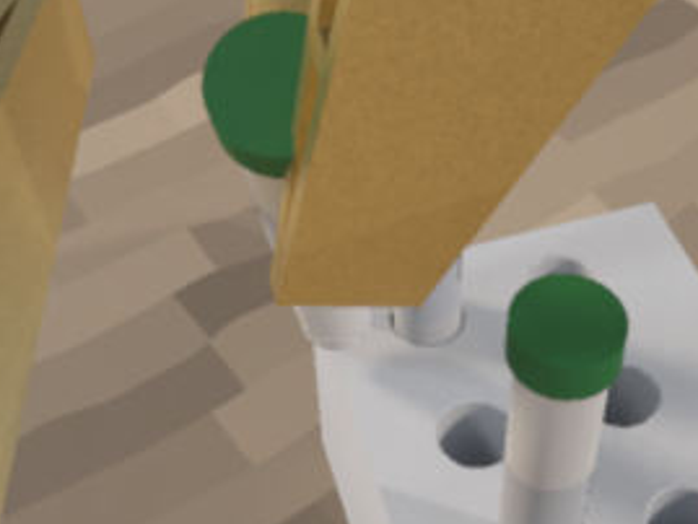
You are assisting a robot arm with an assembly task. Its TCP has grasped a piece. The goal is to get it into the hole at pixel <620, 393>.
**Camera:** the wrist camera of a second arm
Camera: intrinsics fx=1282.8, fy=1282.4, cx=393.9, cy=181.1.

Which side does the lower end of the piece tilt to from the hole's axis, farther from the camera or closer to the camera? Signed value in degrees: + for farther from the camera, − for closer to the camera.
27
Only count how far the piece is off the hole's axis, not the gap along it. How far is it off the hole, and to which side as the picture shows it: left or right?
42.9 mm to the left
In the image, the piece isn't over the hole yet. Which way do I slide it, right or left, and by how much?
Right, 42.9 mm
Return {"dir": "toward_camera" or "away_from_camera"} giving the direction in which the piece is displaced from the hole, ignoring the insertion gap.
{"dir": "away_from_camera"}
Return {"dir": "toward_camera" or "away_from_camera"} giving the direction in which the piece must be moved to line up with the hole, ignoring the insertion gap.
{"dir": "toward_camera"}
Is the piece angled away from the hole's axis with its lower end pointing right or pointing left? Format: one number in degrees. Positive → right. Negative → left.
-3
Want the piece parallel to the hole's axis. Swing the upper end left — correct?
yes
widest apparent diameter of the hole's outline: 78 px
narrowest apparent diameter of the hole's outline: 62 px
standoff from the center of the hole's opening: 6.0 mm
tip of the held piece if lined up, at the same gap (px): (624, 369)
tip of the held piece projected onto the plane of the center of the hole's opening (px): (337, 342)
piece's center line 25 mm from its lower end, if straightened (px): (328, 202)
